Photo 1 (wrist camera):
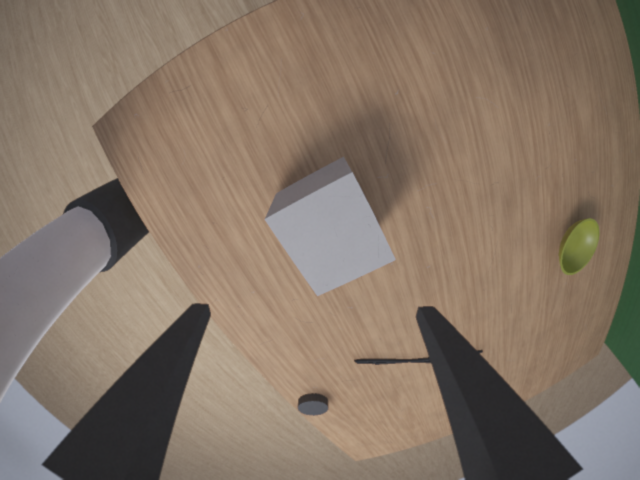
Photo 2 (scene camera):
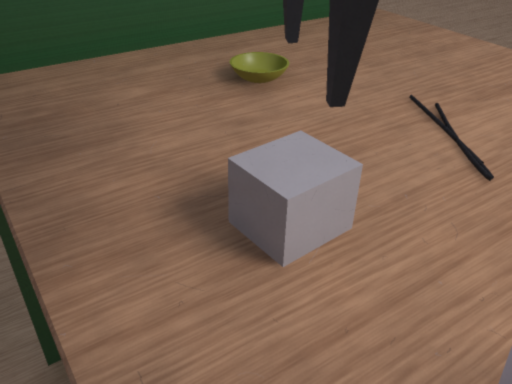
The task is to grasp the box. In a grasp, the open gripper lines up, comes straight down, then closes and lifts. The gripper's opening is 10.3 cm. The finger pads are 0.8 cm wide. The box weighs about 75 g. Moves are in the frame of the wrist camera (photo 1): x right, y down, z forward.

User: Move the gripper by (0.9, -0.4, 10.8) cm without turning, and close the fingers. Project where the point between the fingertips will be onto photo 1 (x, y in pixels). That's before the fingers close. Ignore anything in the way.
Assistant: (326, 276)

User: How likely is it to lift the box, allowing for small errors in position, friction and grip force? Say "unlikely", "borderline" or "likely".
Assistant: unlikely
